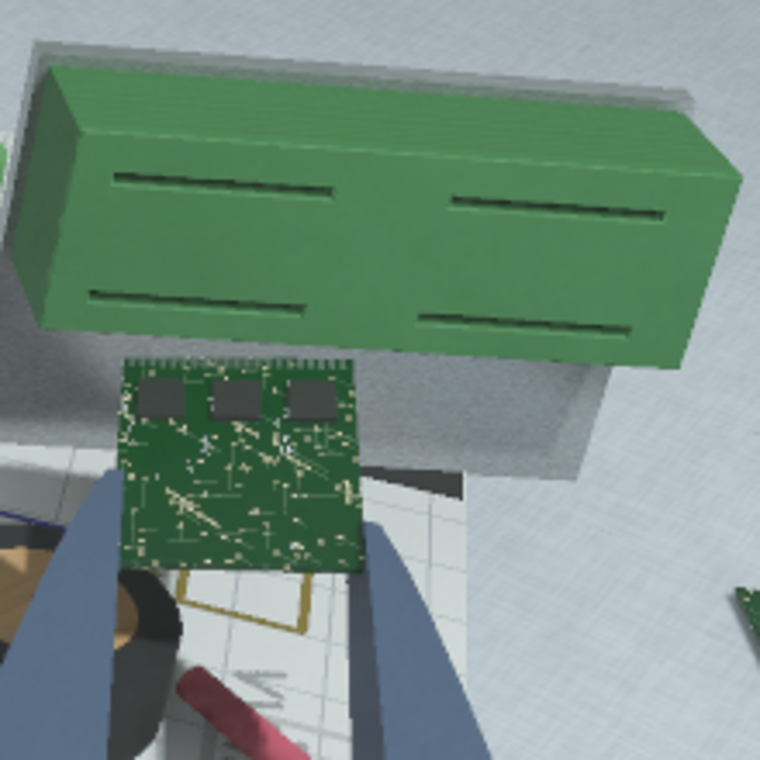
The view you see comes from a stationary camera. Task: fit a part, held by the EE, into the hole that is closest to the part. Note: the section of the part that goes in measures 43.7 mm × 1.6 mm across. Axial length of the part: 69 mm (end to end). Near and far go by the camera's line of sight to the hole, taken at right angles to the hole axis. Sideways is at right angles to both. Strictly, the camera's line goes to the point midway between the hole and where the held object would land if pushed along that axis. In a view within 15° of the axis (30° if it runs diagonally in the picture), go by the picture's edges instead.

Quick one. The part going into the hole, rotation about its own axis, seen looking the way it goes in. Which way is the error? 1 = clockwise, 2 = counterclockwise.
2
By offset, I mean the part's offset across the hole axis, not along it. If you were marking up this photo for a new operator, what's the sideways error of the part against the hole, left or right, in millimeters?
Right, 2.3 mm
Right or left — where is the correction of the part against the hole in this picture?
Left
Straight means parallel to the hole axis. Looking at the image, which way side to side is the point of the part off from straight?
Right
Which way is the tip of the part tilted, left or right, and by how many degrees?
Right, 14 degrees
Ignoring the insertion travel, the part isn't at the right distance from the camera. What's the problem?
It's too far from the camera.
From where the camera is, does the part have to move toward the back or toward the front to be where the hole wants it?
front
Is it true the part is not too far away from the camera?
No
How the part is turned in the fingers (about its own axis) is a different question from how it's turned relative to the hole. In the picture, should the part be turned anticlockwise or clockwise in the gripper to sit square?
clockwise
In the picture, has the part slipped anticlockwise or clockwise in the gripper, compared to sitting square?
anticlockwise
